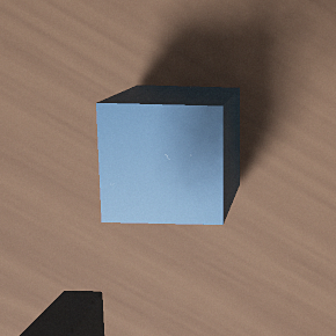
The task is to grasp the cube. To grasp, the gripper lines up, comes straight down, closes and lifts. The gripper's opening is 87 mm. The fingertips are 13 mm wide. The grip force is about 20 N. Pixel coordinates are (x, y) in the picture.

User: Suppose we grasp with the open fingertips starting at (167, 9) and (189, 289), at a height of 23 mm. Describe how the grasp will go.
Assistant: It's held firmly, and lifts cleanly.
